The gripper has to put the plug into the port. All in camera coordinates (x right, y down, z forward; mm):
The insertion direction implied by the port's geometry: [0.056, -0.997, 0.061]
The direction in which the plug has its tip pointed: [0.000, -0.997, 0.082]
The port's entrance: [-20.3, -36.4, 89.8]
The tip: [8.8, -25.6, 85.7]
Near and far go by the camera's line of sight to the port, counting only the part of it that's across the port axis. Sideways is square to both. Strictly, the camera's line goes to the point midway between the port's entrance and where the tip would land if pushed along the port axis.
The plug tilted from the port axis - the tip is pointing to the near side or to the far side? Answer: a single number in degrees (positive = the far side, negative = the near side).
2

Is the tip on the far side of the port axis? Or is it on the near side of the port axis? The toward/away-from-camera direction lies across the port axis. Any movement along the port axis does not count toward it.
near side

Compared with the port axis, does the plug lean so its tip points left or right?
left

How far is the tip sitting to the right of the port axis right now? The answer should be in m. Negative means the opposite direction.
0.0293
